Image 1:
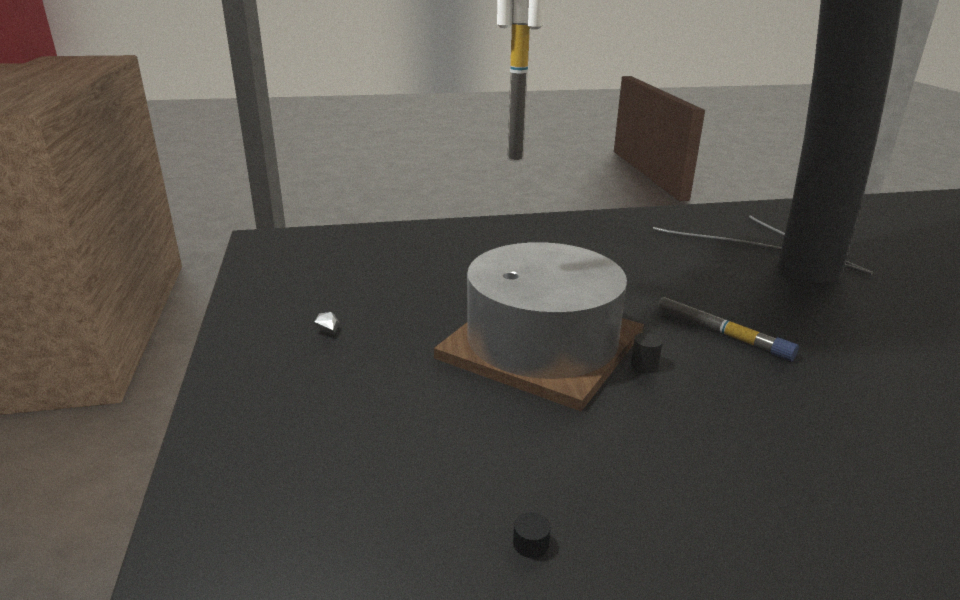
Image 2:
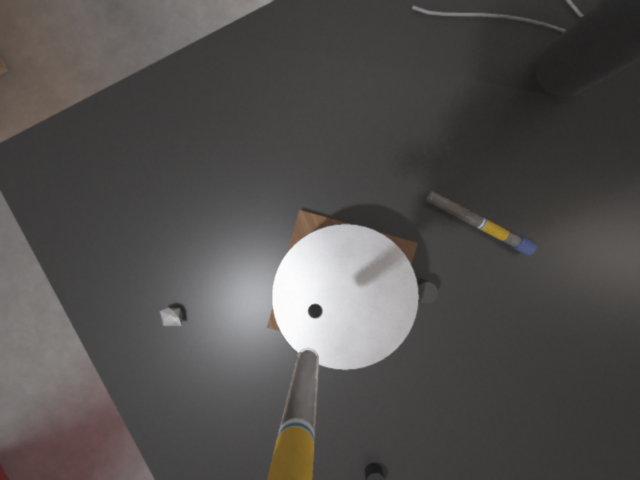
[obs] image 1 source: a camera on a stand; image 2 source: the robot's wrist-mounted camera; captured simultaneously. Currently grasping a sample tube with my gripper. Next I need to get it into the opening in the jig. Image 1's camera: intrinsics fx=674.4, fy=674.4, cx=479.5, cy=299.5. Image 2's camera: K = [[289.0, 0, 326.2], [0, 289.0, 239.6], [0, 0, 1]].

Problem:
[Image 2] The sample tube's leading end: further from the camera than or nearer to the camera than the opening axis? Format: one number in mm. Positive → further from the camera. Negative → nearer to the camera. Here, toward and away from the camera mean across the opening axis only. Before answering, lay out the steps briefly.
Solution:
Image 2: tip at [308, 357], opening at [315, 311]
Image 1: tip at [515, 159], opening at [510, 275]
Let g be the gap along the axis, d the offset away from image 2's camera, and s the offset to the right in image 2
s ≈ -0.1 mm
In image 2 it looks 21.1 mm out along the axis: 0.26 g + 0.96 d = 21.1
In image 1 it looks 72.0 mm out along the axis: 0.9 g - 0.41 d - 0.16 s = 72.0
Solving: g = 80.1 mm, d = 0.3 mm
=> 0.3
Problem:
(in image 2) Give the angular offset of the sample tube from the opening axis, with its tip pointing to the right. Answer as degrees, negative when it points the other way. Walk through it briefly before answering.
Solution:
Tip at [308, 357]
50 mm back along its center line: [297, 431]
If it were straight, that would be at [297, 432]
The difference has a component of 0.1 px to the left
At about 3.47 px/mm, that's 0.1 / 3.47 = 0.0 mm
Its tail end leans asin(0.0 / 50) = 0° that way
=> 0
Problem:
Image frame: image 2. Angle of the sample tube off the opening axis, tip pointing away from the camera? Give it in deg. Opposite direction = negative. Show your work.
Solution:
If it were straight, the sample tube would be seen about 24° from end-on
It's seen about 23° from end-on
Its tail end leans 24 - 23 = 1° nearer to the camera, so its tip points further from the camera
=> 1
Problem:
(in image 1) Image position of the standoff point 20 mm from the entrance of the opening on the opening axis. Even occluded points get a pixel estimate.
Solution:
[511, 248]
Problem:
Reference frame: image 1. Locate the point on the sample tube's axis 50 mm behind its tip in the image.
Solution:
[518, 75]
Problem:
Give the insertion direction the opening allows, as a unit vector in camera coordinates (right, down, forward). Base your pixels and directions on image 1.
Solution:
[-0.01, 0.88, 0.47]
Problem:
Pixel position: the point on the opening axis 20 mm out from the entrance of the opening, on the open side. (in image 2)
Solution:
[313, 319]
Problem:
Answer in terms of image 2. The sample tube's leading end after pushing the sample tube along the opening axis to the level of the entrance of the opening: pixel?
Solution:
[315, 311]
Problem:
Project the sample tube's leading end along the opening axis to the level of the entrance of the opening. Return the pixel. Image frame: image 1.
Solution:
[510, 275]
